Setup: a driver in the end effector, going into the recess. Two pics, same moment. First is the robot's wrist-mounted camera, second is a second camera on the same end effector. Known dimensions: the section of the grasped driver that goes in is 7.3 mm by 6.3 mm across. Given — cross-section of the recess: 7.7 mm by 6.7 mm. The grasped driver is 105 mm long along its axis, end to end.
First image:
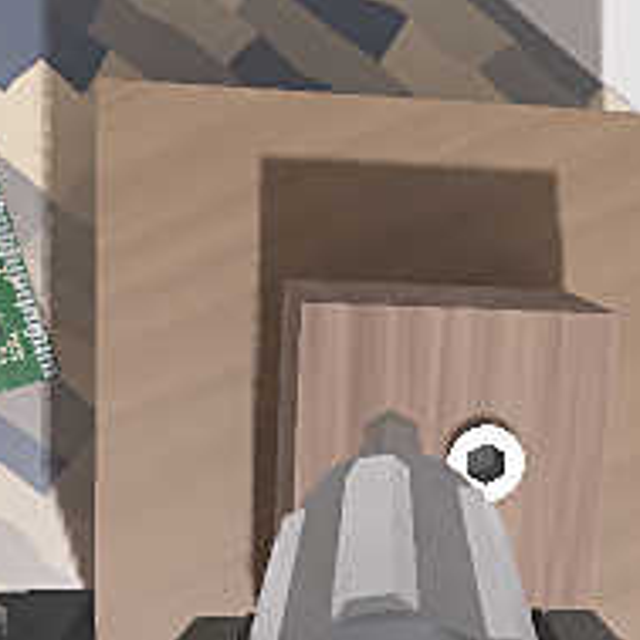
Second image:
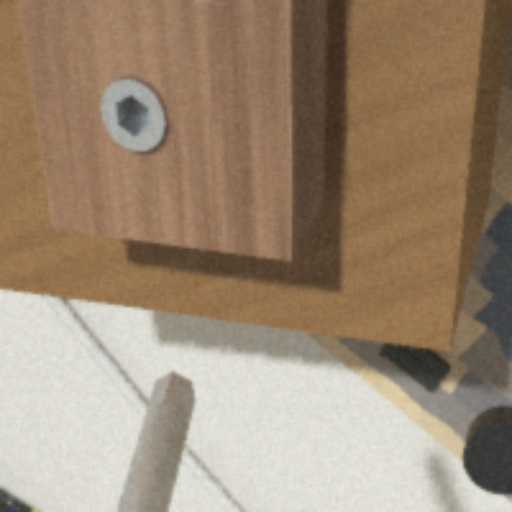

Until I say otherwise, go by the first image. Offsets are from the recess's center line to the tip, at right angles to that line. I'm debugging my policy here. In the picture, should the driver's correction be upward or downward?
Downward
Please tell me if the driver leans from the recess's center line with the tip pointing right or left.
Right
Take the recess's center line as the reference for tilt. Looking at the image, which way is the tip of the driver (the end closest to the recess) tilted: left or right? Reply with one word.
right
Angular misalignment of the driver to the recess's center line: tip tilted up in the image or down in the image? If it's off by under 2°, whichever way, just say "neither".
neither
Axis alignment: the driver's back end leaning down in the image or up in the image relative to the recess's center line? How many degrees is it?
Up, 1°
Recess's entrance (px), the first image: (486, 463)
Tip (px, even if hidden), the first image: (391, 437)
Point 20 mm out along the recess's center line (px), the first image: (512, 491)
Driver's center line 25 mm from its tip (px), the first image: (391, 483)
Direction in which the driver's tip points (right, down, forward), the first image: [-0.03, -0.25, 0.97]
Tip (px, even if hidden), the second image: (175, 389)
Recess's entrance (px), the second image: (132, 116)
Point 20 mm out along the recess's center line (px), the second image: (99, 150)
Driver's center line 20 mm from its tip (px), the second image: (158, 454)
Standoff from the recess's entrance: 70.1 mm
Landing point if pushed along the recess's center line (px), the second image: (270, 228)
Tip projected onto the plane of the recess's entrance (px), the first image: (326, 350)
